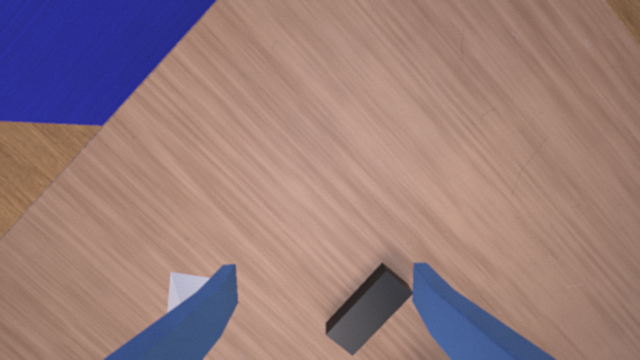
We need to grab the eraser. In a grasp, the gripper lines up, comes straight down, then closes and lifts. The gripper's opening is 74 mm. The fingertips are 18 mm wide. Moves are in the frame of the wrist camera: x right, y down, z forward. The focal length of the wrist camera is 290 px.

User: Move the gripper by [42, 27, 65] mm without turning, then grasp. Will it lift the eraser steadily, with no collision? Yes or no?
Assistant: Yes
